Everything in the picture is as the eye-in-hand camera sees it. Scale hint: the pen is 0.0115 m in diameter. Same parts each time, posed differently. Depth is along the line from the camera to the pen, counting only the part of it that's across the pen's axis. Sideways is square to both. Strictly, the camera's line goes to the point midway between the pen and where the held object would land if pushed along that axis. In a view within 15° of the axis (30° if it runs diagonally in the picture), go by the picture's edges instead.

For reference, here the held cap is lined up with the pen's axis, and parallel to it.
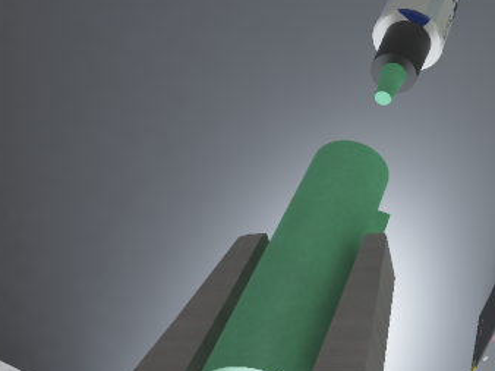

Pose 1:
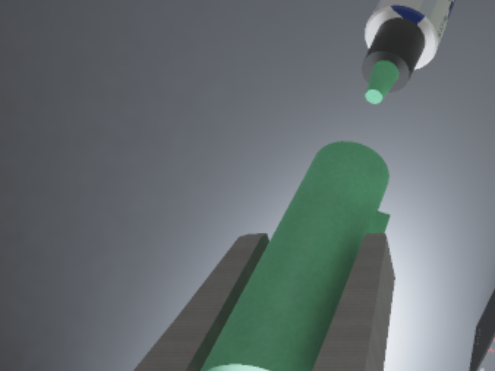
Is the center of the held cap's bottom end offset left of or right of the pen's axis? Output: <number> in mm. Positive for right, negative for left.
+2.1
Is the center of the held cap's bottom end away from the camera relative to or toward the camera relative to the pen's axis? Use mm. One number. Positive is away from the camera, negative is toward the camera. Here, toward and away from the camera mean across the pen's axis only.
+3.6

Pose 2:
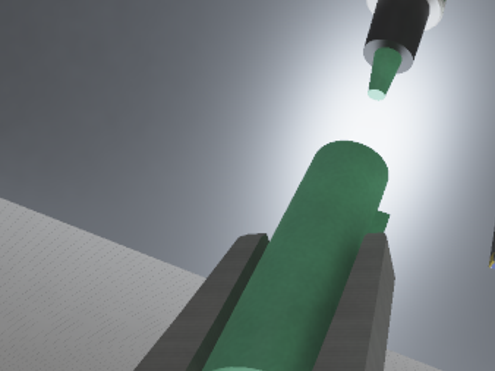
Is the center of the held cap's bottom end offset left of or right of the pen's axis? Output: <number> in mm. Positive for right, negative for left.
-0.3
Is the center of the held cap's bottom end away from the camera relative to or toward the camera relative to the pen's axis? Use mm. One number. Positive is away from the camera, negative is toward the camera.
+2.5

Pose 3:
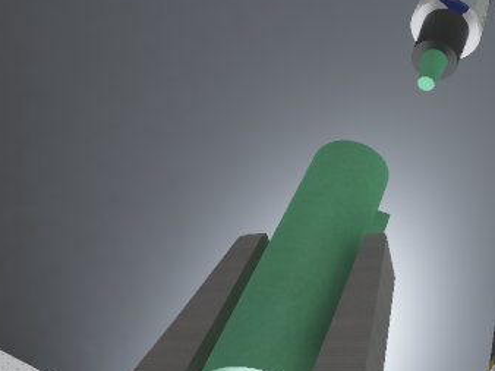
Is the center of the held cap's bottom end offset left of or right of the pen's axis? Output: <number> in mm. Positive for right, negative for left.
-7.0
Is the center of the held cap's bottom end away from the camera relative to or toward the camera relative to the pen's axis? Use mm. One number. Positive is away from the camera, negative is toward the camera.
+7.2

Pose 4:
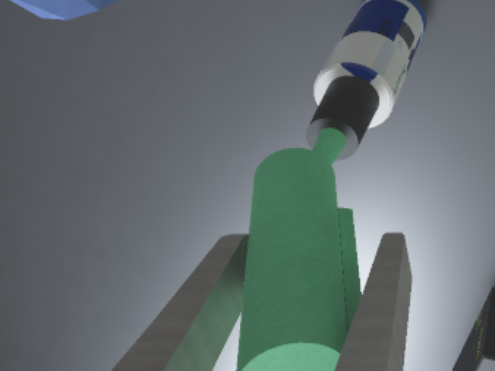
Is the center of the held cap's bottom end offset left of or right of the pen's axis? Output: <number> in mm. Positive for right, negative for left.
-2.6
